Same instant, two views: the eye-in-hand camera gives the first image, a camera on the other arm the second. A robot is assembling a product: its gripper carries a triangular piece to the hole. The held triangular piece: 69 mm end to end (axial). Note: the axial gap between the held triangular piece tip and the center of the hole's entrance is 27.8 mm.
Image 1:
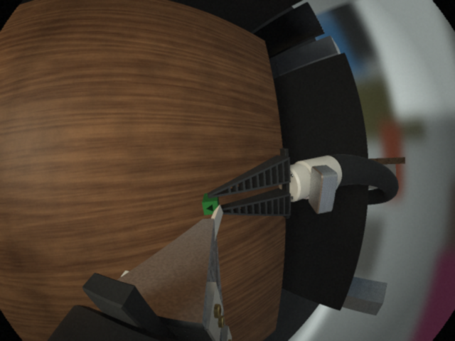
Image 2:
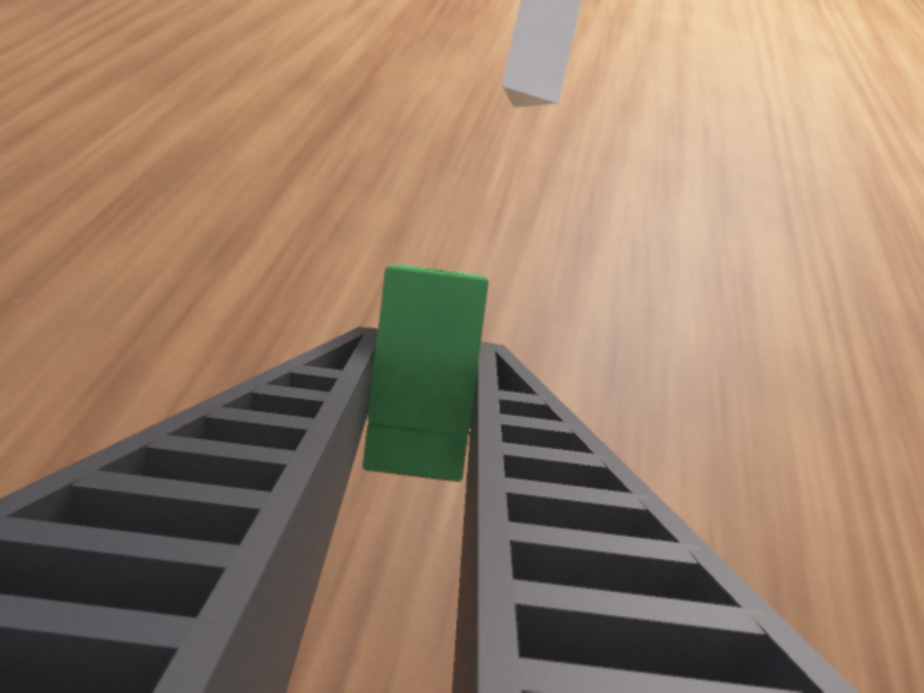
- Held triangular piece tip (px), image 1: (219, 209)
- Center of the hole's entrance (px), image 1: (210, 208)
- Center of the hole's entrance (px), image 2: (439, 270)
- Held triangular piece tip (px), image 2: (524, 99)
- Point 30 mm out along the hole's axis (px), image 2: (461, 92)
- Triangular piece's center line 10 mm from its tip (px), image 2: (538, 34)
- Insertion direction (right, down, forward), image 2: [-0.13, 0.98, 0.13]
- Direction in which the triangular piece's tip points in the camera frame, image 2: [-0.21, 0.98, 0.01]
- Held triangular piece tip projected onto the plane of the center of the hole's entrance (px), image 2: (500, 280)
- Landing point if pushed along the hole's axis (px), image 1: (219, 199)

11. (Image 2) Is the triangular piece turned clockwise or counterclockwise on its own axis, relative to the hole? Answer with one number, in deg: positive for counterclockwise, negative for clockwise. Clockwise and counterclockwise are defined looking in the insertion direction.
13

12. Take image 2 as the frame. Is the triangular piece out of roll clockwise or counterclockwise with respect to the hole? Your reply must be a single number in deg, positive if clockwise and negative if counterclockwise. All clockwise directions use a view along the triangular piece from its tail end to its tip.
-13

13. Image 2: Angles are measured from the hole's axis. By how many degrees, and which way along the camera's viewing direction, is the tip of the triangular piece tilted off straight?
6° toward the camera

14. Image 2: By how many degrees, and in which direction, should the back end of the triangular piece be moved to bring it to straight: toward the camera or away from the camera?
6°, toward the camera

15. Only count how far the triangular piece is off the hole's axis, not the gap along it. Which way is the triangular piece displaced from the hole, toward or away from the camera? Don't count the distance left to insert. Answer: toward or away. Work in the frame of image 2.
toward

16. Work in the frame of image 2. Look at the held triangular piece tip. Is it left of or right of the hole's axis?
Right

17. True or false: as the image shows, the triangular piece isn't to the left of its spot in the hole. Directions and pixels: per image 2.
True

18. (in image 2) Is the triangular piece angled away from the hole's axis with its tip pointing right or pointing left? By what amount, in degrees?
Left, 5°

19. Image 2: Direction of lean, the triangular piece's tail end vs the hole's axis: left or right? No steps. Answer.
Right
